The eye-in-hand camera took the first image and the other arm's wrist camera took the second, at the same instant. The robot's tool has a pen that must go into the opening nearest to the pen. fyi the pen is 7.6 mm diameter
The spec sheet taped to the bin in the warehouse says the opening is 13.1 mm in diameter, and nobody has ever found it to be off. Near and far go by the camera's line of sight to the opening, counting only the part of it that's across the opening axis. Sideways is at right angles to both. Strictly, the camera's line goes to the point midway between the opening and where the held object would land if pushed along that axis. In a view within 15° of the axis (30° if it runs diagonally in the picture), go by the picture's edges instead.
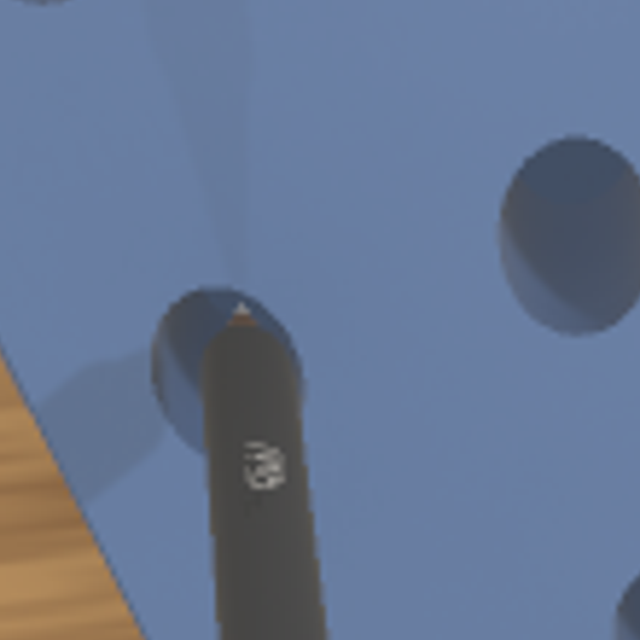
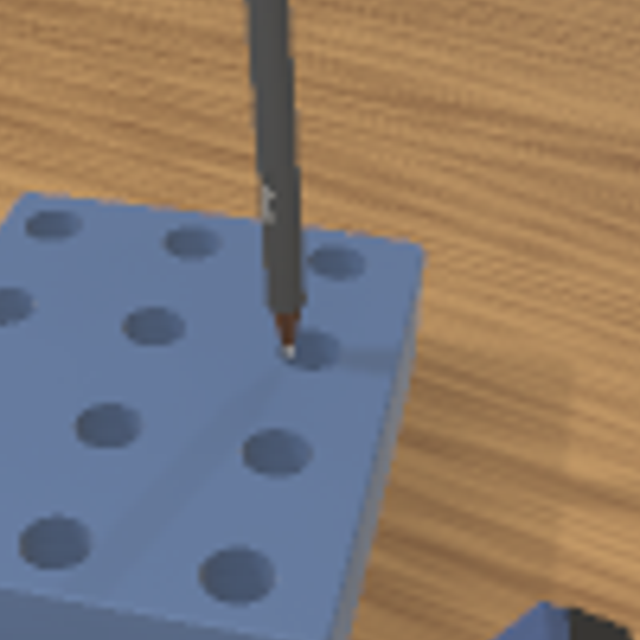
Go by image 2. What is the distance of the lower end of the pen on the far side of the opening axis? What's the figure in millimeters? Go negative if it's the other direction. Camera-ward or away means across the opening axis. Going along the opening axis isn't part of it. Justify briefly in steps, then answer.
Image 2: leading end at [289, 358], opening at [310, 349]
Image 1: leading end at [242, 311], opening at [228, 380]
Let g be the gap along the axis, d the offset away from image 2's camera, and s the offset to the right in image 2
s ≈ -4.0 mm
In image 2 it looks -2.0 mm out along the axis: 0.8 g + 0.6 d + 0.01 s = -2.0
In image 1 it looks 0.0 mm across the axis (right is positive): 0.75 d - 0.66 s = 0.0
Solving: g = 0.2 mm, d = -3.5 mm
Final answer: -3.5

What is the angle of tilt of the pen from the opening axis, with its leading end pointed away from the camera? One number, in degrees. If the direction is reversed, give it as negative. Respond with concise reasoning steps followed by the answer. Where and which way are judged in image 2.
If it were straight, the pen would be seen about 52° from end-on
It's seen about 58° from end-on
Its back end leans 58 - 52 = 6° farther from the camera, so its leading end points closer to the camera
Final answer: -6

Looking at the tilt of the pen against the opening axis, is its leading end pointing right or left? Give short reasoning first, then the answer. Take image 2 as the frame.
Leading end at [289, 358]
50 mm back along its center line: [275, 122]
If it were straight, that would be at [297, 133]
The difference has a component of 23.0 px left
At about 5.69 px/mm, that's 23.0 / 5.69 = 4.0 mm
Its back end leans asin(4.0 / 50) = 5° that way, so its leading end points right
Final answer: Right
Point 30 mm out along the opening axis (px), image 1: [196, 543]
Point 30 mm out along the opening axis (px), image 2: [316, 221]
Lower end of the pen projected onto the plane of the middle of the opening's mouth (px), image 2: [289, 359]
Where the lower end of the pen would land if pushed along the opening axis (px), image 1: [242, 310]

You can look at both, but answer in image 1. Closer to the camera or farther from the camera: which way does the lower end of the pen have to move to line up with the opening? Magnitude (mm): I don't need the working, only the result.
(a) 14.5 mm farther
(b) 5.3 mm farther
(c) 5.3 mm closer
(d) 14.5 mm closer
b

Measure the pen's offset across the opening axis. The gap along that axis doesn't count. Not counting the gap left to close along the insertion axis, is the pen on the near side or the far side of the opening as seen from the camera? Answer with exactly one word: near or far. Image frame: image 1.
near
